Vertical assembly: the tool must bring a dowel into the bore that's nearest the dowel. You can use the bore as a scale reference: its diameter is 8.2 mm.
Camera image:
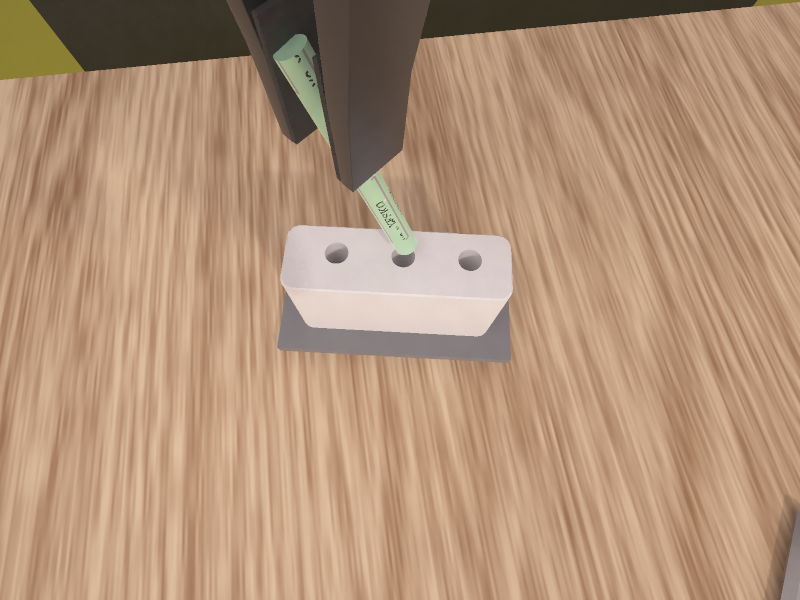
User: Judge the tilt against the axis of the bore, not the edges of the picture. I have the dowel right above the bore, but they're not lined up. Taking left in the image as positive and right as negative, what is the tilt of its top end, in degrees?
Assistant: 21°

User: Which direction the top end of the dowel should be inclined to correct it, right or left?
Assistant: It should be inclined to the right.

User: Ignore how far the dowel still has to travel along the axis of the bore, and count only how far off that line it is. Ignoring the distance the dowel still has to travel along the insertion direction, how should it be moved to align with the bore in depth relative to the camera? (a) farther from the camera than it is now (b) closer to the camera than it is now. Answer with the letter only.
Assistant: b

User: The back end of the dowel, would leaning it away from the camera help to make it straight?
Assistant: No

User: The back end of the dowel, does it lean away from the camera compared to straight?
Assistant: Yes

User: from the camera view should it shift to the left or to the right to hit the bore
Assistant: to the left

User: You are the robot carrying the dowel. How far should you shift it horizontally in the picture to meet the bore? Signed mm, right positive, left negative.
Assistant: -1 mm
